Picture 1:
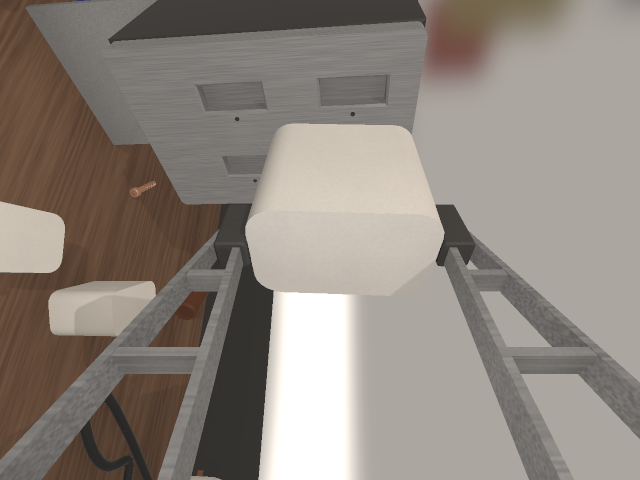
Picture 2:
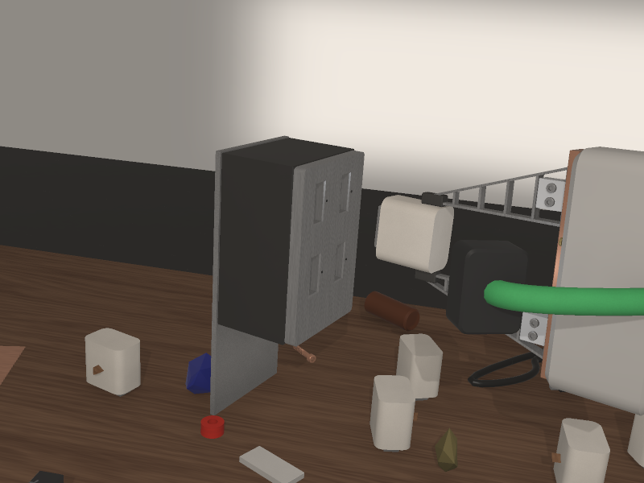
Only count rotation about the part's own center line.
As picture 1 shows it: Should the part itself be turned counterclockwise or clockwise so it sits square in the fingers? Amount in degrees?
0 deg
